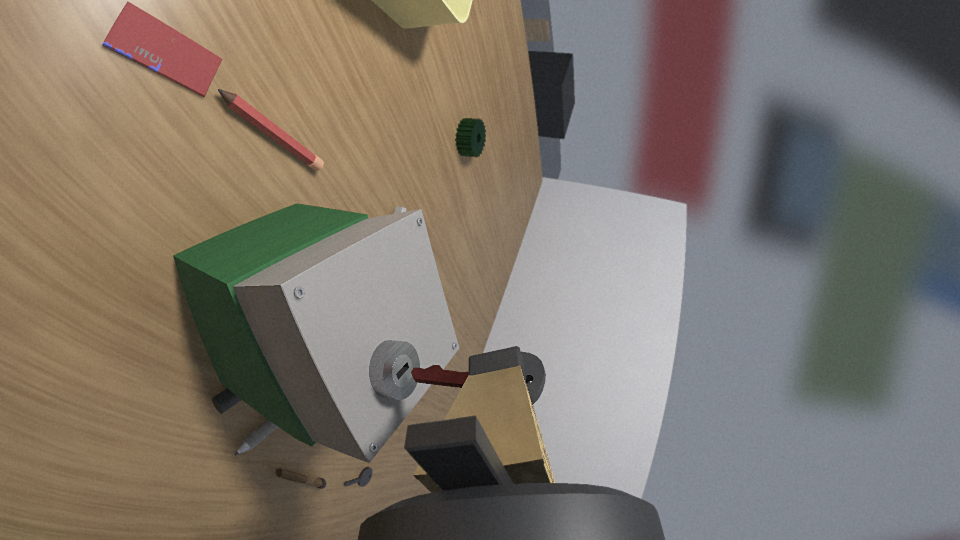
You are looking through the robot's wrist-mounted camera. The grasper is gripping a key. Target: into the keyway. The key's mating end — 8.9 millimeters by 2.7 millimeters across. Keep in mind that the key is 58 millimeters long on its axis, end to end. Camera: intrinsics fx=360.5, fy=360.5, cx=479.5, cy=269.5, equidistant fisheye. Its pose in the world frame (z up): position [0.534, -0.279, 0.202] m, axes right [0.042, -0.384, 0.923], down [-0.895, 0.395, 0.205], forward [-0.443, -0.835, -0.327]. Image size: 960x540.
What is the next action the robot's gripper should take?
Roll the key 11 degrees clockwise, as seen from its tail end. Then push it straight in.
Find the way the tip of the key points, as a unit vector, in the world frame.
[-0.28, 0.01, -0.96]
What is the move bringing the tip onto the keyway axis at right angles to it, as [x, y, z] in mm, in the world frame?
[0.0, 0.2, 0.0]
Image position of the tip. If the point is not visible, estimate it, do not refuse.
[413, 372]
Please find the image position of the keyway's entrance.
[402, 370]
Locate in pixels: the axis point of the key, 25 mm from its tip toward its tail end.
[464, 377]
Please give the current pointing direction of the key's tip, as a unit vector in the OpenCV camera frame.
[-0.90, 0.05, 0.43]
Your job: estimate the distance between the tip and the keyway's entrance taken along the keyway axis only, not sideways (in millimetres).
5.8
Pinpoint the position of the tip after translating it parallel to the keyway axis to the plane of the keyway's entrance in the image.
[402, 370]
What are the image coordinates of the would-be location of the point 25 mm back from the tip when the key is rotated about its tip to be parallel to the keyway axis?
[463, 377]
